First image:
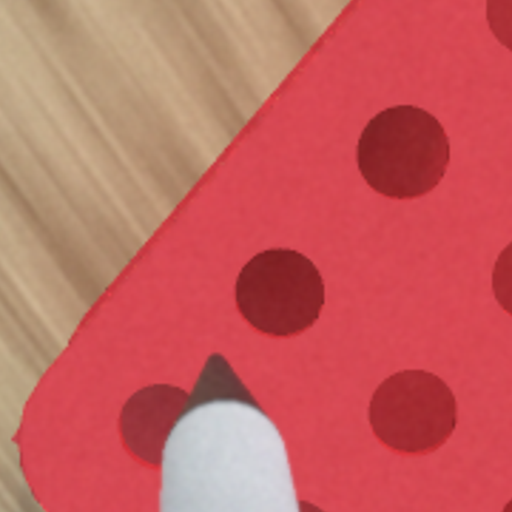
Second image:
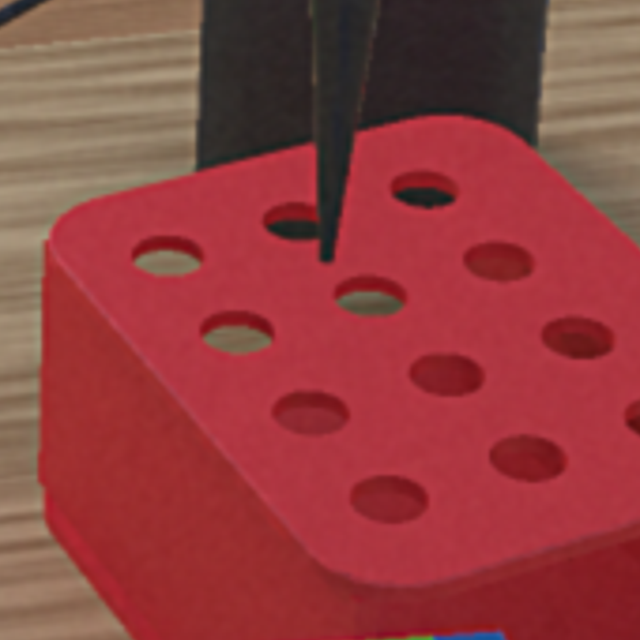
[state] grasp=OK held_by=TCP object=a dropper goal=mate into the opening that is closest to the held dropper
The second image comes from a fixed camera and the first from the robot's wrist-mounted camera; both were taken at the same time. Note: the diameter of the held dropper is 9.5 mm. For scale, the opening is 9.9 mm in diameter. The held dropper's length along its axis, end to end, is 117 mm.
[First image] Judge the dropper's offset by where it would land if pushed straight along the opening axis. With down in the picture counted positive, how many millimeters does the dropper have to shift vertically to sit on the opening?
-2.7 mm
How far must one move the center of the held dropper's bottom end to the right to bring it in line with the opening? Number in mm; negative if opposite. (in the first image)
5.7
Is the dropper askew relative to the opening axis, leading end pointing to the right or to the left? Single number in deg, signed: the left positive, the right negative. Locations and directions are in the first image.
4
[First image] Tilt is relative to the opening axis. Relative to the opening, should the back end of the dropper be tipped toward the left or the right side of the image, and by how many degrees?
Toward the left side, 4 degrees
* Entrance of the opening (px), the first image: [279, 294]
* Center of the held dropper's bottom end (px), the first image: [216, 362]
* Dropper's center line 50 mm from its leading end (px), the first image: [226, 483]
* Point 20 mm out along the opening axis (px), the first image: [275, 323]
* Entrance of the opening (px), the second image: [311, 412]
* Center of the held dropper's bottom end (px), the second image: [326, 260]
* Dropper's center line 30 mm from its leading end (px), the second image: [342, 40]
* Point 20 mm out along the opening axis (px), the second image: [318, 279]
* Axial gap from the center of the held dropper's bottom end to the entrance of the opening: 26.9 mm
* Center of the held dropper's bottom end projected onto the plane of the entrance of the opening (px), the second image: [316, 442]
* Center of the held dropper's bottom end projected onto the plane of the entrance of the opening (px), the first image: [228, 318]
